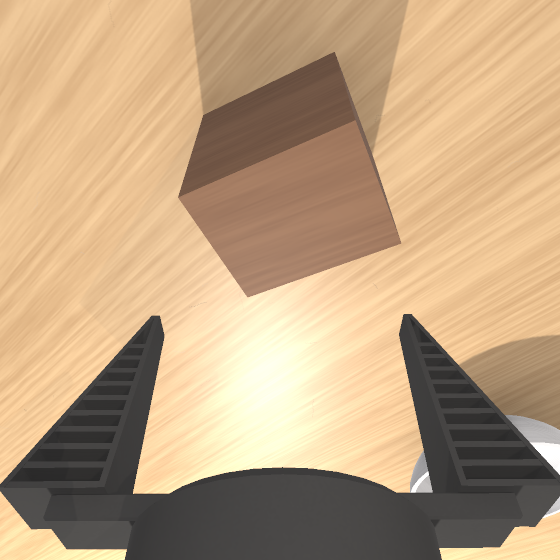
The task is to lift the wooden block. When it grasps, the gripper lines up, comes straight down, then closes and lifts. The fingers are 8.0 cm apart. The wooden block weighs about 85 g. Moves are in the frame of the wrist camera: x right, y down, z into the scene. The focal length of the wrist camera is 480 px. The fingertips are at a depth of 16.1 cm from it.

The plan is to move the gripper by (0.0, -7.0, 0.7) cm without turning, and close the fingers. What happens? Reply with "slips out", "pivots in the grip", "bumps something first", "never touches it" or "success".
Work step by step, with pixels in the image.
Open fingertips: (165, 123) and (394, 122)
Their height above the table: 1.8 cm
Way in: clear.
The fingers overlap it by 4.3 cm from their tips.
Width at the pads: 6.0 cm
Once gripped, the pads press on it about 10° from head-on.
Weight: about 85 g
Center of mass: (291, 172), 1.4 cm horizontally from the middle of where it's gripped
The pads can hold that.
Answer: success
